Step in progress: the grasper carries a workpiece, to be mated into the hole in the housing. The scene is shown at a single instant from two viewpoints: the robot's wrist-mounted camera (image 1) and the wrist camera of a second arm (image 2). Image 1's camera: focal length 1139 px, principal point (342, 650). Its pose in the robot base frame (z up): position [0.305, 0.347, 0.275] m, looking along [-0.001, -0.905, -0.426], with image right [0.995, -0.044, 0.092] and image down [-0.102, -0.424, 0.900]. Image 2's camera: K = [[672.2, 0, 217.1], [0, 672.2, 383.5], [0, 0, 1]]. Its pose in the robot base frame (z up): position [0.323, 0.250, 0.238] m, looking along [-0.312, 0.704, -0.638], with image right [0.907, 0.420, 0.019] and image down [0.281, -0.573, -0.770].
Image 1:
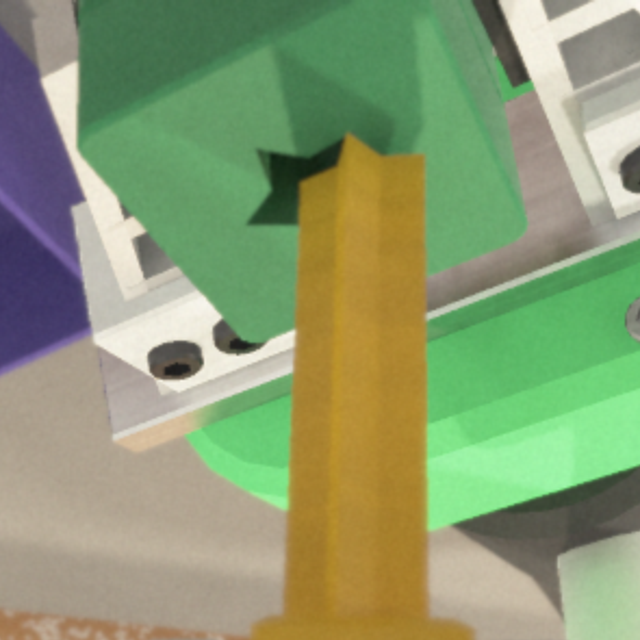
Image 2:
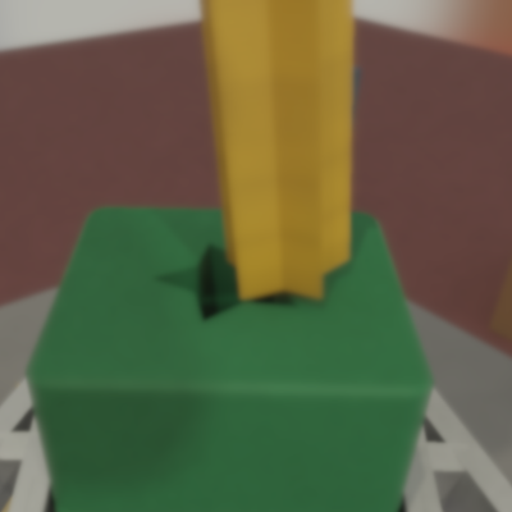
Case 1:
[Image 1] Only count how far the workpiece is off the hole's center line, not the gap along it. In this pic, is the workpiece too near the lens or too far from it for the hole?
Too near

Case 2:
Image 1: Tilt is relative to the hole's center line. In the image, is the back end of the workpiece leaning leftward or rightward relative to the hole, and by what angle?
Leftward, 6°

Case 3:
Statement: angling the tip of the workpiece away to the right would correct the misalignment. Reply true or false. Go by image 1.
false

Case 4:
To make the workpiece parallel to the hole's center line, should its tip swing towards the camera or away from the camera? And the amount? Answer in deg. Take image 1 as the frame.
3° away

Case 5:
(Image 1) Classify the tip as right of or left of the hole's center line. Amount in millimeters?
3.7 mm right

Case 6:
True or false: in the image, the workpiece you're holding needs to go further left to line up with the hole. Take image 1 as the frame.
True

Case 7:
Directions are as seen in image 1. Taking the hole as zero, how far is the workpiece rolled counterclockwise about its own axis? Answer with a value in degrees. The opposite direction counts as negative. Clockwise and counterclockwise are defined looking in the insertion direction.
-26

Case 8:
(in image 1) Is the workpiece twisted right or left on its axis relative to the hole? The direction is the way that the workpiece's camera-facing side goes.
right
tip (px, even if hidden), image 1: (368, 178)
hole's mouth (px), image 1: (315, 193)
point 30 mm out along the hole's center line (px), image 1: (353, 571)
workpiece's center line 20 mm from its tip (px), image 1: (364, 429)
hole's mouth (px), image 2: (231, 279)
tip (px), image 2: (286, 275)
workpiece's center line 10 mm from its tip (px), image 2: (278, 134)
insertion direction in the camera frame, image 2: [-0.01, 0.77, 0.64]
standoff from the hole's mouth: 0.5 mm
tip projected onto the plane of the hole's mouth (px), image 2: (285, 282)
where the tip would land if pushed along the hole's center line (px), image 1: (367, 172)

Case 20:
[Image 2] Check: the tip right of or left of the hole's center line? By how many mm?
3.9 mm right

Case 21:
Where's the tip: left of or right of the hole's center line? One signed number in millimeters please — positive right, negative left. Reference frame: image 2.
3.9

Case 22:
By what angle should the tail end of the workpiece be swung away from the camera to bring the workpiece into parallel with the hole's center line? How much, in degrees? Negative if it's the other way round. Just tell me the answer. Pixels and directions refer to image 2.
1
